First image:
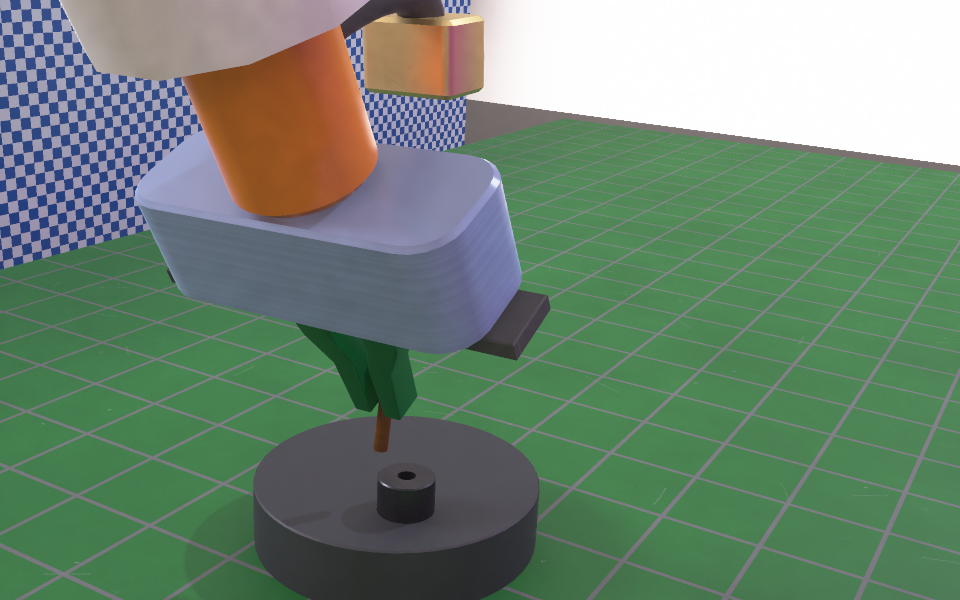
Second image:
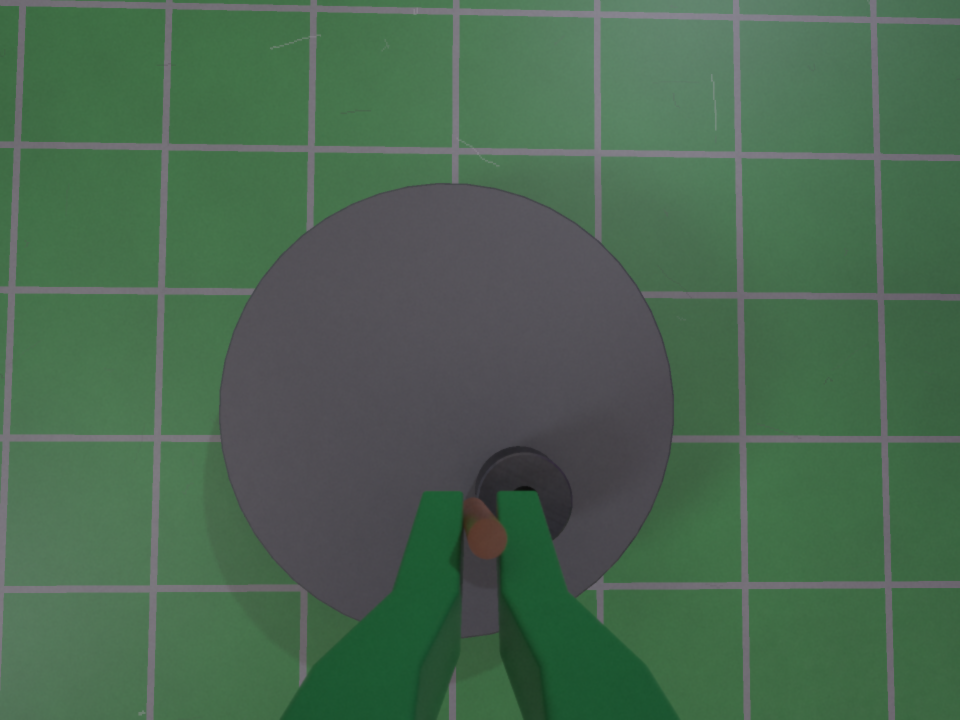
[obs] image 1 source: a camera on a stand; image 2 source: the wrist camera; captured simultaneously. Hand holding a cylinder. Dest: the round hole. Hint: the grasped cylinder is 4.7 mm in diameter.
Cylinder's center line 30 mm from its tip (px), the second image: x=483, y=531
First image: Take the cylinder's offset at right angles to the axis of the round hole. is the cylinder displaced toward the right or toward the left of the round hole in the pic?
toward the left
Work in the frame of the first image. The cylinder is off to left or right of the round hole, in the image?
Left
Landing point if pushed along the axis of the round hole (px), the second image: x=472, y=503
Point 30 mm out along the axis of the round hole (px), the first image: x=409, y=390
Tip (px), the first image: x=380, y=449
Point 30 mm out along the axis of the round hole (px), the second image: x=546, y=541
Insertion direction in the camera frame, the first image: [-0.05, 0.95, 0.32]
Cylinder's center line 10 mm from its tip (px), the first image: x=383, y=420
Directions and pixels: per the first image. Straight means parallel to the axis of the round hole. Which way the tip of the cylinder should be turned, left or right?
It should be turned to the right.
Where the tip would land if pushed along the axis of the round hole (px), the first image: x=380, y=467
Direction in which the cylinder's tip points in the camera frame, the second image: [-0.06, 0.16, 0.99]
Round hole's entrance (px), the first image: x=406, y=475
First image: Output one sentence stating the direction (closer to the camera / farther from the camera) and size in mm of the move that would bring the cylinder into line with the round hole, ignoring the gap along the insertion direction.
Move it 5.3 mm closer to the camera.
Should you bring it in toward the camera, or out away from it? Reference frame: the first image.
In toward the camera
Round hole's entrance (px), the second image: x=524, y=501
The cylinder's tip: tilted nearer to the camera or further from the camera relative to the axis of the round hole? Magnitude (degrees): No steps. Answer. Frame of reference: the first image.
Nearer, 4 degrees
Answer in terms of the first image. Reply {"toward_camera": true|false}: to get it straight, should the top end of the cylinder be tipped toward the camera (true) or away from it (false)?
{"toward_camera": true}
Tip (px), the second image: x=473, y=510
